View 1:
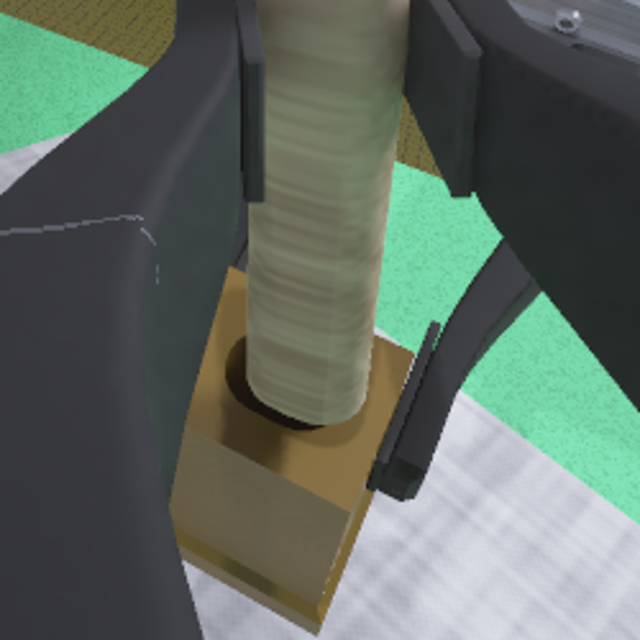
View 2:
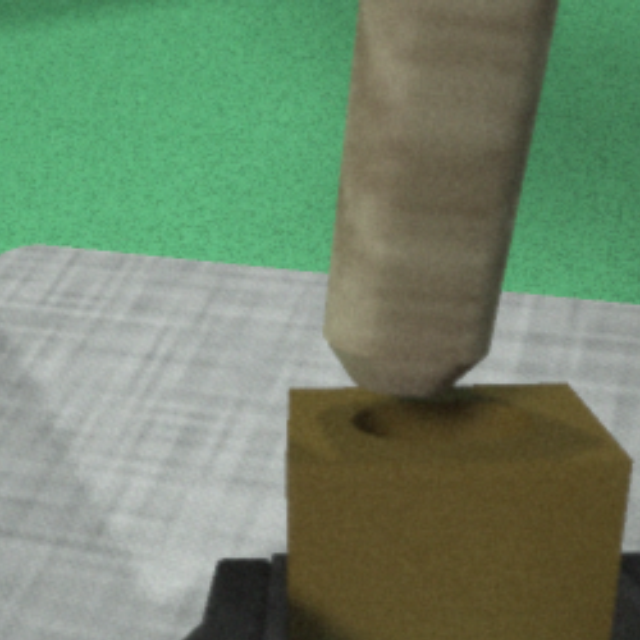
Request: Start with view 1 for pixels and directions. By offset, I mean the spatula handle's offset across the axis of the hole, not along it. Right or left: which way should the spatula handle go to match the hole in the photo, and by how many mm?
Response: Left, 3 mm
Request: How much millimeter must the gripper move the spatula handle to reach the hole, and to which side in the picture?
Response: 3 mm to the left
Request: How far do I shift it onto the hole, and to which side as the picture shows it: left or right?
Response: 3 mm to the left
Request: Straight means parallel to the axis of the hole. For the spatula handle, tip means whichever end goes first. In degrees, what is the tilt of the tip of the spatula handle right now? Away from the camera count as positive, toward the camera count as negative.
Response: -7°
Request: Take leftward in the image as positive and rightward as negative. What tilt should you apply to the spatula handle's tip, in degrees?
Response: 5°
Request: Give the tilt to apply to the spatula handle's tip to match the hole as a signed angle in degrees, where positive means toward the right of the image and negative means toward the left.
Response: -5°
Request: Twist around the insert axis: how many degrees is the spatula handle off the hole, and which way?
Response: 4°, counterclockwise
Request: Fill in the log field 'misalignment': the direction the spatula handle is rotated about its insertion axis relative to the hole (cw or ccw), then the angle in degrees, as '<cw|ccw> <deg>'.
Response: ccw 4
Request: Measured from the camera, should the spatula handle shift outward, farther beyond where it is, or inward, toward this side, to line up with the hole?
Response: Outward
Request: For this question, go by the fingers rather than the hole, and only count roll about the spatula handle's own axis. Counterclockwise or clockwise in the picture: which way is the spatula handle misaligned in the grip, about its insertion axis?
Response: clockwise
